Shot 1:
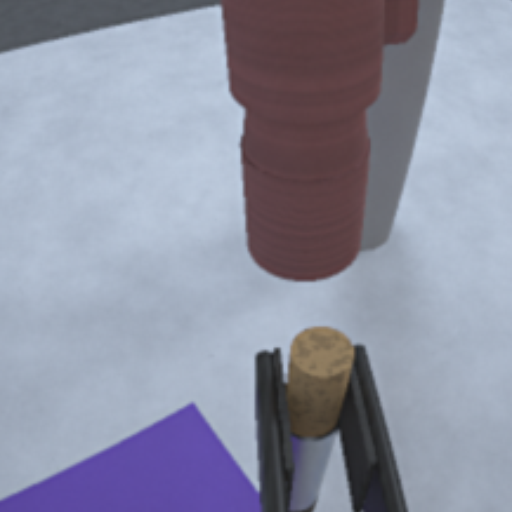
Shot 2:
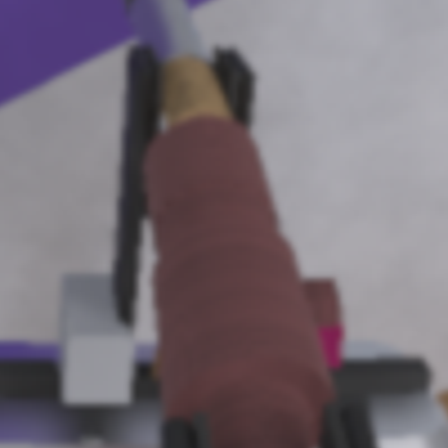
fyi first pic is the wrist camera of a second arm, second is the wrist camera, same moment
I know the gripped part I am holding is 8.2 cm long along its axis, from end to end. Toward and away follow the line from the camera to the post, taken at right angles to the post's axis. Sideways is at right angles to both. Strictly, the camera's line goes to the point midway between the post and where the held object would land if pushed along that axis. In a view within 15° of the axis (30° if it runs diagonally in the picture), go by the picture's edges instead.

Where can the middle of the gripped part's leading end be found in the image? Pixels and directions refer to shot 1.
(303, 240)
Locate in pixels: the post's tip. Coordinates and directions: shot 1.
(322, 350)
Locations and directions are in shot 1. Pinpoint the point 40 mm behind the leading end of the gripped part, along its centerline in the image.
(303, 24)
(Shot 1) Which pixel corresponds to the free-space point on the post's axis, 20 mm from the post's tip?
(334, 278)
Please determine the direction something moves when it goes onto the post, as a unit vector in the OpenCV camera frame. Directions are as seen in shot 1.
[0.08, 0.81, 0.58]
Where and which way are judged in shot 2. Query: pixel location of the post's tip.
(203, 135)
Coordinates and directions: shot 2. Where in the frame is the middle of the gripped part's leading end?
(202, 165)
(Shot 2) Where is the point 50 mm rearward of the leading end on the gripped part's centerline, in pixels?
(240, 362)
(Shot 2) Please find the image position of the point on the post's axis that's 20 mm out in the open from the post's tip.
(221, 187)
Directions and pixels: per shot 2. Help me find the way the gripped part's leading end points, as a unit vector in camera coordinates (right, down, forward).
[0.05, -0.46, 0.88]
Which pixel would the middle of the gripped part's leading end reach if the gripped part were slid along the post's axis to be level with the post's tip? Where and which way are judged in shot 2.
(182, 105)
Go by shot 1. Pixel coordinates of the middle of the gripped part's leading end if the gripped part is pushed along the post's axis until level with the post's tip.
(295, 327)
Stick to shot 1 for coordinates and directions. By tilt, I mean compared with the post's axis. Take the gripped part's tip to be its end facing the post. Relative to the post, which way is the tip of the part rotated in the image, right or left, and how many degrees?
Right, 2 degrees
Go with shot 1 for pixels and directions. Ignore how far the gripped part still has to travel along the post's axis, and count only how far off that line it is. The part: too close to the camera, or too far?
Too far
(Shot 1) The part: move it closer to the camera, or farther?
Closer
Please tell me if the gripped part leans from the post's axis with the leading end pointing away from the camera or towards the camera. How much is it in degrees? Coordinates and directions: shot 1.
Away, 3°
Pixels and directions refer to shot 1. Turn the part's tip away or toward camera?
toward
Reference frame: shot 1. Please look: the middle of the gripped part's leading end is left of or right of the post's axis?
Left
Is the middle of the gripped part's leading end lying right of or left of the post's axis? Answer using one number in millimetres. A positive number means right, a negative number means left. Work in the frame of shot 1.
-6.0
